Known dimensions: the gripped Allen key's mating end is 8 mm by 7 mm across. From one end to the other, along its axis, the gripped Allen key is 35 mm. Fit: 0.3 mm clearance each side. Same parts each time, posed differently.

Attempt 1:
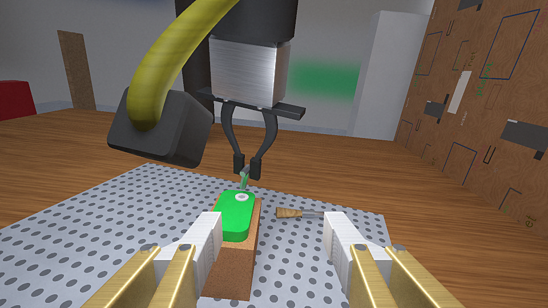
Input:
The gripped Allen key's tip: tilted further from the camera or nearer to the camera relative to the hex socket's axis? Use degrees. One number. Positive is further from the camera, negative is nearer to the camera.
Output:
17
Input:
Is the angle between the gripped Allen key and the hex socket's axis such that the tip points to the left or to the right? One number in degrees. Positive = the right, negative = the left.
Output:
-8
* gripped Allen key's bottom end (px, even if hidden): (242, 187)

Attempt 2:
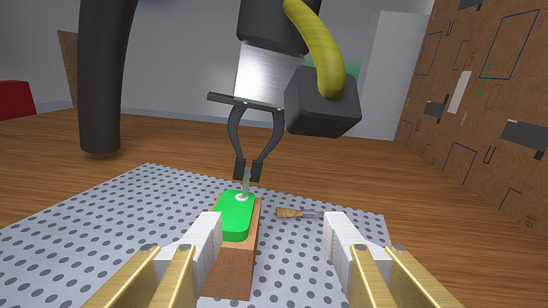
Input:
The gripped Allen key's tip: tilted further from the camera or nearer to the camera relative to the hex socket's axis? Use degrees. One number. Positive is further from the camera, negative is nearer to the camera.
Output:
-2
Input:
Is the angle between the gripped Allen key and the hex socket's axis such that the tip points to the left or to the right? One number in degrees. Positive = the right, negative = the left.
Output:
-1
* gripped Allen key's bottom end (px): (245, 195)

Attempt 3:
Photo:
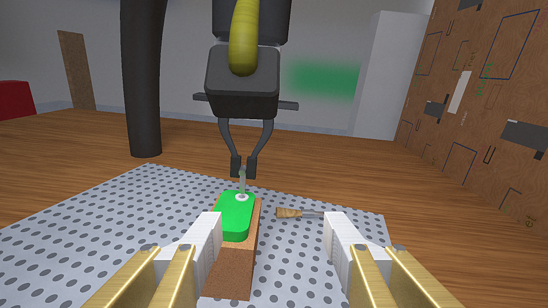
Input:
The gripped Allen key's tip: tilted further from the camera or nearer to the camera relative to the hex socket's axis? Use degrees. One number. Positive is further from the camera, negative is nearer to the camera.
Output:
0
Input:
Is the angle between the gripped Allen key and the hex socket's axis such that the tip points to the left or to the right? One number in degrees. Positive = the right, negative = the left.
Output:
0
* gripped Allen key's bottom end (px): (242, 192)
